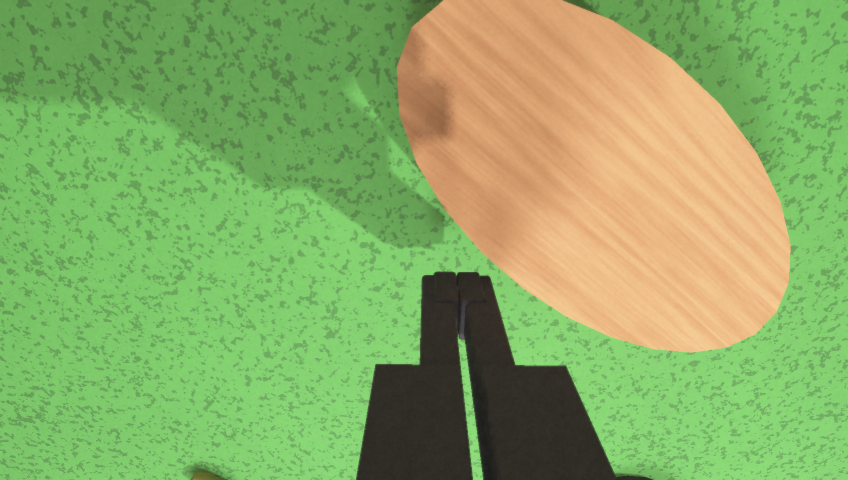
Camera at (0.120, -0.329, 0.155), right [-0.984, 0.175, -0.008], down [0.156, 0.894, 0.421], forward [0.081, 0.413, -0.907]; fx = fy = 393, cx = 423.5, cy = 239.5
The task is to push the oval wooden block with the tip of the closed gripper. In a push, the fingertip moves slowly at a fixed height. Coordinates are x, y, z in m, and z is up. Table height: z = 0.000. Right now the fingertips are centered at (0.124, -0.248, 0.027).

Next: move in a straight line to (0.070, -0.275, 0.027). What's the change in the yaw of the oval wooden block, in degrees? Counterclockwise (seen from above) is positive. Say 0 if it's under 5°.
0

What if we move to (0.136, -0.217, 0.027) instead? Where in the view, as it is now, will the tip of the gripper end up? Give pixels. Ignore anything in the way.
(436, 357)

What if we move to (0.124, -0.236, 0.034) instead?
(461, 327)
